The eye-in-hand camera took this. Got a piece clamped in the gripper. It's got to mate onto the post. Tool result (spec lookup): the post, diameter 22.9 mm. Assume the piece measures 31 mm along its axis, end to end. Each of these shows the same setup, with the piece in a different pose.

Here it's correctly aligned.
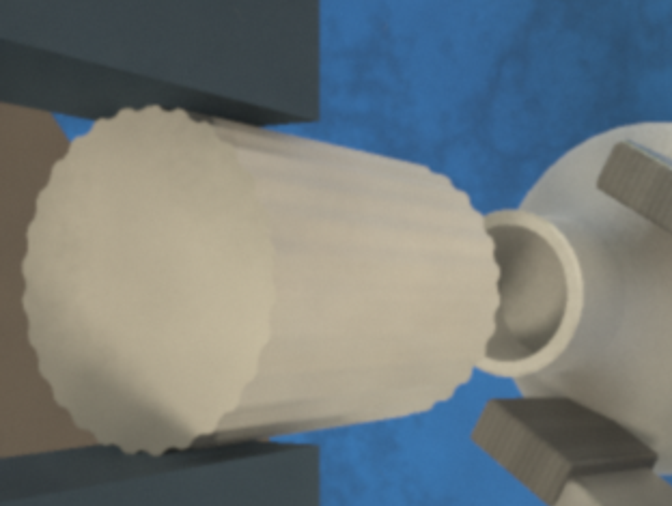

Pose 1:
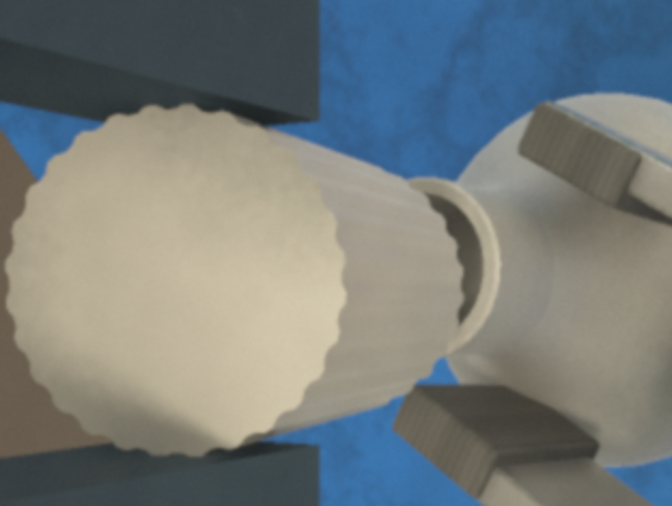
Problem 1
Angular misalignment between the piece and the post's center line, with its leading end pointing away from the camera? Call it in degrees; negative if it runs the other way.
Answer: 17
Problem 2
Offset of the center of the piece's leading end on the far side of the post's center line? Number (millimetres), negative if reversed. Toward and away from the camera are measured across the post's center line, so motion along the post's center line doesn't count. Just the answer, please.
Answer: 1.2
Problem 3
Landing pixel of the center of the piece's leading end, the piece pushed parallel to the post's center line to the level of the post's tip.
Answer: [410, 289]

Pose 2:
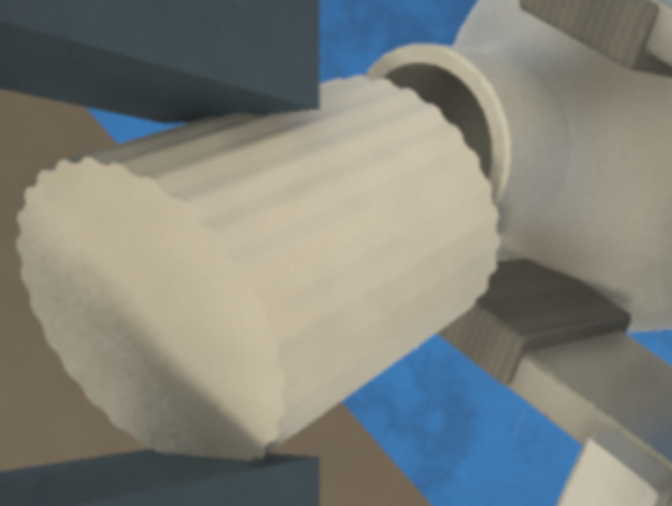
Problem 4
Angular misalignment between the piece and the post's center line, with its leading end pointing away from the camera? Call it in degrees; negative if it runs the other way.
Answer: -2
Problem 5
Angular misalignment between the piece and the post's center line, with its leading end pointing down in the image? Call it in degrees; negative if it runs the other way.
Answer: -13
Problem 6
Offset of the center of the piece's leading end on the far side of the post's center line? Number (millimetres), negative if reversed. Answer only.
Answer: 0.9
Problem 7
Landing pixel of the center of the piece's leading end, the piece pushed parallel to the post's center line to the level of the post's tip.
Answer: [424, 201]

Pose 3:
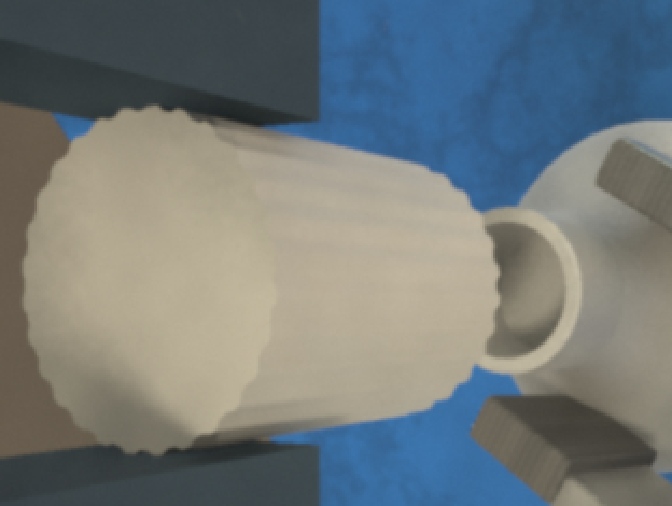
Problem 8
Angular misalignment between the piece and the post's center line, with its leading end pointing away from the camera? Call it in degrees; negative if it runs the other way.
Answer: 0
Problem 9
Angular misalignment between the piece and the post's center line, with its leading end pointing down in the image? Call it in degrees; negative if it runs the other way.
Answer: 0
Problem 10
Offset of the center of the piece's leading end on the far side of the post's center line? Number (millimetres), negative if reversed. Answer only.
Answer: -0.2
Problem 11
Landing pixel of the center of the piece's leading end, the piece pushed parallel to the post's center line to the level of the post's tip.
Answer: [506, 292]

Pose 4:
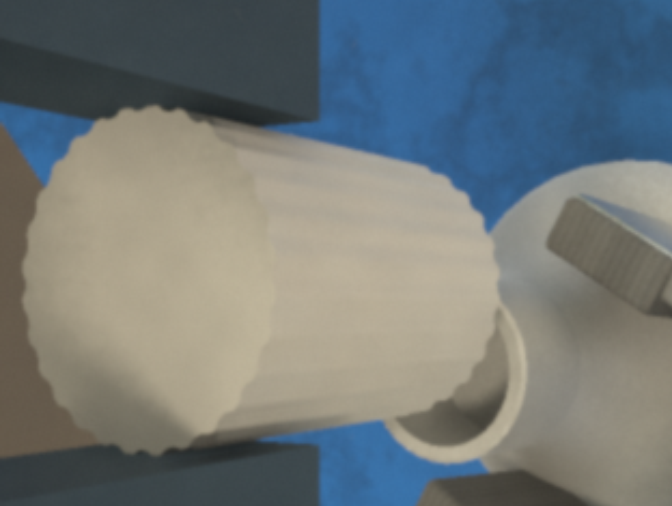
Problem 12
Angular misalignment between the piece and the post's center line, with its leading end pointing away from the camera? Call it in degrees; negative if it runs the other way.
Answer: 0
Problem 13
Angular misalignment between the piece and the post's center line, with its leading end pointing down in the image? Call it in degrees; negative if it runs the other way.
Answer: 0
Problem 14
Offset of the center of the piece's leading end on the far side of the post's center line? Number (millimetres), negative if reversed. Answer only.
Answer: 0.2
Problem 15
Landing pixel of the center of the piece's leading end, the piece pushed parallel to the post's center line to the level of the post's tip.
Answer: [439, 290]
